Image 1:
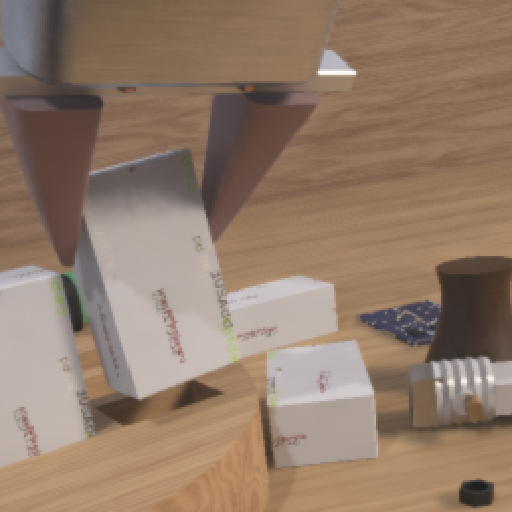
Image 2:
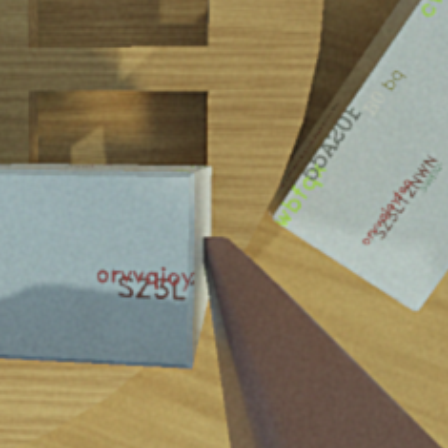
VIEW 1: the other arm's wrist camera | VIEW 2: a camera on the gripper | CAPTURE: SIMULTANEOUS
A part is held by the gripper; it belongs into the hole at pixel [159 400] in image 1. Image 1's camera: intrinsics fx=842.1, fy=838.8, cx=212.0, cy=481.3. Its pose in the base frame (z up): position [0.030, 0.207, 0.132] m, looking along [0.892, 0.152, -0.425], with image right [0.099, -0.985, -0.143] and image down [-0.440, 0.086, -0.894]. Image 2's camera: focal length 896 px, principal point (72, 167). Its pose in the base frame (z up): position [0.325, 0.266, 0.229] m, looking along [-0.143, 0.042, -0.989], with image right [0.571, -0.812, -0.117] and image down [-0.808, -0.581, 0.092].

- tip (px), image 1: (174, 375)
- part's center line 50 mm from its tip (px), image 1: (132, 224)
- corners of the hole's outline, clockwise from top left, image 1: (94, 407), (190, 377), (225, 393), (124, 426)
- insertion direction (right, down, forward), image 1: [0.14, 0.89, 0.42]
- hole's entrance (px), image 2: (117, 151)
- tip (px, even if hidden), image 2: (117, 226)
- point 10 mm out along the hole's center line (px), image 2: (113, 155)
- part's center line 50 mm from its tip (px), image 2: (72, 252)
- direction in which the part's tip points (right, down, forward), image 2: [0.18, -0.01, 0.98]
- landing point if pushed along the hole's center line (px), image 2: (120, 218)
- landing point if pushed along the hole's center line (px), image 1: (180, 409)

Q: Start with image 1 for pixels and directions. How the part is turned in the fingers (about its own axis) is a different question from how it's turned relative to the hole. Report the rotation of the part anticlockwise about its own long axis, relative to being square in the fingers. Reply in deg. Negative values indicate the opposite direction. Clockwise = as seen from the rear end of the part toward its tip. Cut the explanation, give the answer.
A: -0.7

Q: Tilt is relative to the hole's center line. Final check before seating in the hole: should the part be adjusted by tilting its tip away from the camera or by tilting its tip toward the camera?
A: It should be adjusted by tilting its tip 2.6° away from the camera.

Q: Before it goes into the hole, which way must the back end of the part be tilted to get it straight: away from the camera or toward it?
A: The back end must be tilted 2.6° toward the camera.

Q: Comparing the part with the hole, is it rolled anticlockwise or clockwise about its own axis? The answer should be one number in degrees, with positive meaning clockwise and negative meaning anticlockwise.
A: 0.0

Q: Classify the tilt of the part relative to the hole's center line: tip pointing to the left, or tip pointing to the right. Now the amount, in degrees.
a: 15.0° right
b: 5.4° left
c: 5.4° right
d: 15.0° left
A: c

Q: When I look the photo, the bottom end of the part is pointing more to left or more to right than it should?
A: right

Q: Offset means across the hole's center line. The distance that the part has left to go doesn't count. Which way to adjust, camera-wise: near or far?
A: Far.

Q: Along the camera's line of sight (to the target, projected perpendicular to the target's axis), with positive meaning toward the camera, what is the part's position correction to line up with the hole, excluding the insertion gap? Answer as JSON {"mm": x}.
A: {"mm": -13.0}

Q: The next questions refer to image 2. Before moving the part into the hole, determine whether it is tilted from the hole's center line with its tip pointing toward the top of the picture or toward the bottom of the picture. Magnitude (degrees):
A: down, 4.5°
